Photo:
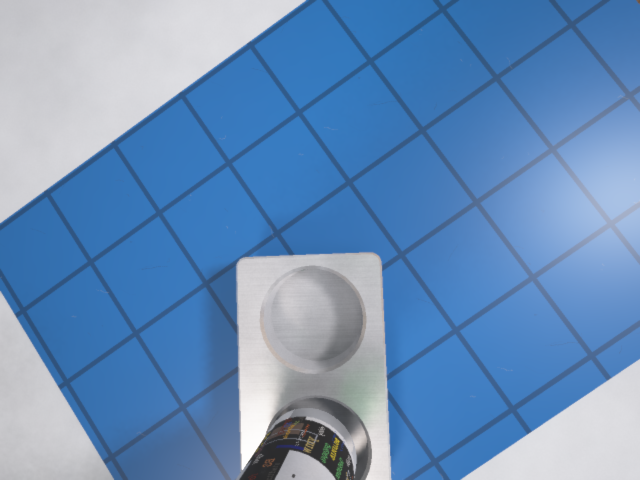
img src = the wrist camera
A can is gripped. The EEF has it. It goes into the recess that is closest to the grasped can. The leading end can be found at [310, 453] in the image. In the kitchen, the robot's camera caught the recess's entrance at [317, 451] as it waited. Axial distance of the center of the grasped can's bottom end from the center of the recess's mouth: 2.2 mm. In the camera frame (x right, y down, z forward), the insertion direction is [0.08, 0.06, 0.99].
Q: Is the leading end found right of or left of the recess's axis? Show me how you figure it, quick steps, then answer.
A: Leading end at [310, 453], recess at [317, 451]
Gap along the axis ≈ 2.2 mm
Pushed straight in, it lands at [310, 451]
Its miss has a component of 6.0 px left
Scale that way ≈ 2.01 px/mm
Offset = 6.0 / 2.01 = 3.0 mm
So: left

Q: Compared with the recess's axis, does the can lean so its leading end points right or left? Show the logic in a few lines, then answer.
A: Leading end at [310, 453]
20 mm back along its center line: [301, 474]
If it were straight, that would be at [305, 472]
The difference has a component of 3.5 px left
At about 2.24 px/mm, that's 3.5 / 2.24 = 1.6 mm
Its back end leans asin(1.6 / 20) = 5° that way, so its leading end points right
So: right

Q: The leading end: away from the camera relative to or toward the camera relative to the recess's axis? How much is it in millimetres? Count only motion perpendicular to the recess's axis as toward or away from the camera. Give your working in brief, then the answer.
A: Leading end at [310, 453], recess at [317, 451]
Gap along the axis ≈ 2.2 mm
Pushed straight in, it lands at [310, 451]
Its miss has a component of 1.7 px away from the camera
Scale that way ≈ 2.04 px/mm
Offset = 1.7 / 2.04 = 0.8 mm
So: away, 0.8 mm
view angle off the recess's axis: 24°
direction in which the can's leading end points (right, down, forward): [0.17, 0.01, 0.99]
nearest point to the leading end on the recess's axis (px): [316, 453]
